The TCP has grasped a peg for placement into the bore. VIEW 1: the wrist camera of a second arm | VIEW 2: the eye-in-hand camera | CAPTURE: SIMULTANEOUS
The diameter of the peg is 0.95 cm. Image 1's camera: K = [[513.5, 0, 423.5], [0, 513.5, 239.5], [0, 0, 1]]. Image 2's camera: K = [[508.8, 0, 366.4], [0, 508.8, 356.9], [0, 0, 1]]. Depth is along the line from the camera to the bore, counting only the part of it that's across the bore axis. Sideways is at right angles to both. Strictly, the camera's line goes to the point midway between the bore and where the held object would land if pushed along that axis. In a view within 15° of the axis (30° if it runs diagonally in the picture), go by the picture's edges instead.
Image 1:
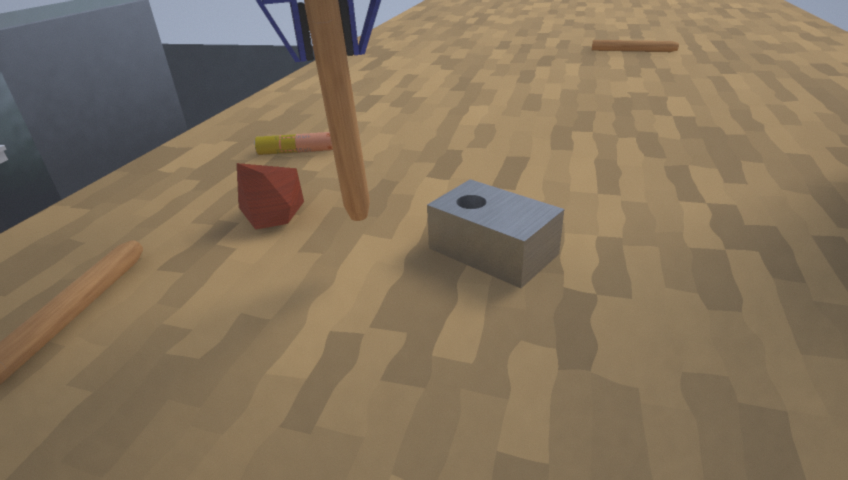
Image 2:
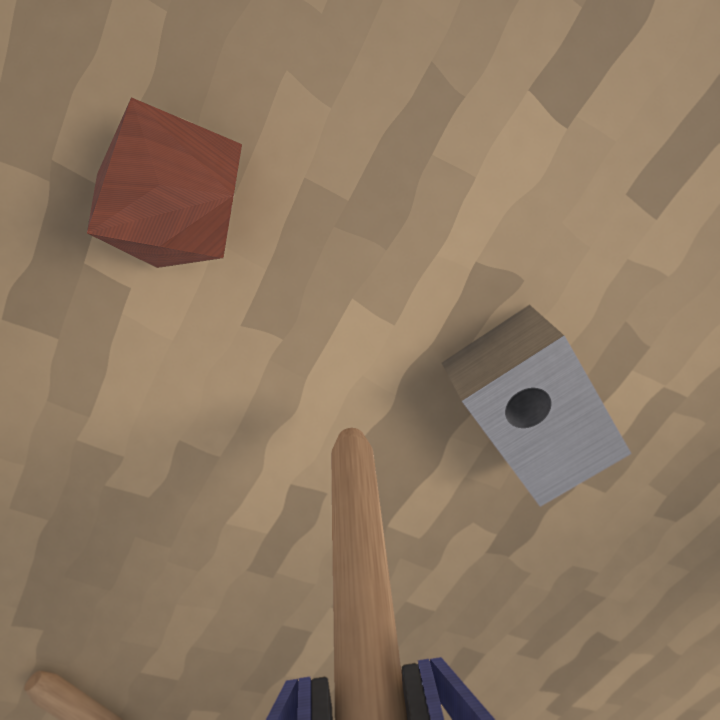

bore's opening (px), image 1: [471, 201]
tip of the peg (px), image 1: [359, 216]
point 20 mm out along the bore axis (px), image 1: [471, 153]
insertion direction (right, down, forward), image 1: [0.04, 0.84, 0.53]
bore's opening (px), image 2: [528, 408]
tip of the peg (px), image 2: [351, 438]
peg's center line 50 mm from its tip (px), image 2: [366, 648]
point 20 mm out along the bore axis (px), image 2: [565, 459]
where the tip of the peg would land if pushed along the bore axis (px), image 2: [350, 431]
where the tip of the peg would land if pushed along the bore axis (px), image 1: [360, 223]
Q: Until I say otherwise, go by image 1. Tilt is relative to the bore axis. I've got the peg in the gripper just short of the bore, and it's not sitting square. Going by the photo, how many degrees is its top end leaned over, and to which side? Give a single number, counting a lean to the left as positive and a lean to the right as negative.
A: 2°
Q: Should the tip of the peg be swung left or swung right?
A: It should be swung left.
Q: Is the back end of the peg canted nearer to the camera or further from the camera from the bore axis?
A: nearer
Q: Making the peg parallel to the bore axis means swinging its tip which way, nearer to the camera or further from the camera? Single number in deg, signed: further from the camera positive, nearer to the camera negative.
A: -2
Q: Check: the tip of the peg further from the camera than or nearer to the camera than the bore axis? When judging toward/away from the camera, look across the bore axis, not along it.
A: nearer
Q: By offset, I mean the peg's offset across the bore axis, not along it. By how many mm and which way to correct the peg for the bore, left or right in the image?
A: 42.2 mm right
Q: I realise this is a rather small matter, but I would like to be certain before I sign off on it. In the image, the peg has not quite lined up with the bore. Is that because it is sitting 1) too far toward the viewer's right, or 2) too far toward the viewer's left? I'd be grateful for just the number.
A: 2
